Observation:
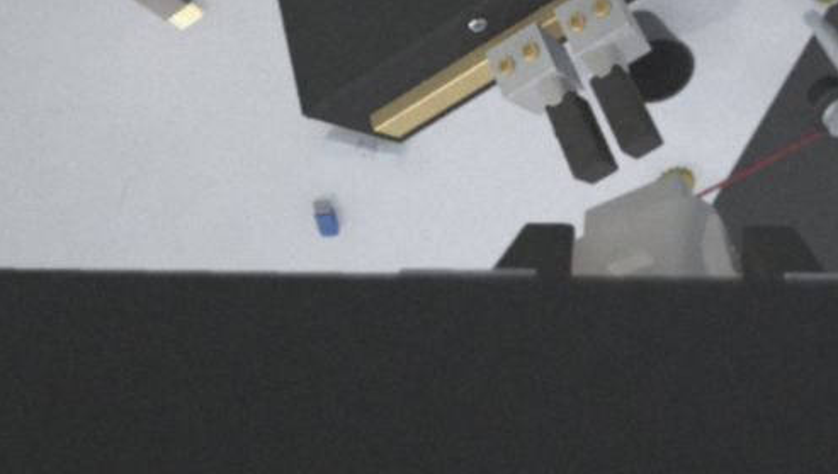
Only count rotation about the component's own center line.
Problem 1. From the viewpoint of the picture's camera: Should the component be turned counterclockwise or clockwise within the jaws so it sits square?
clockwise
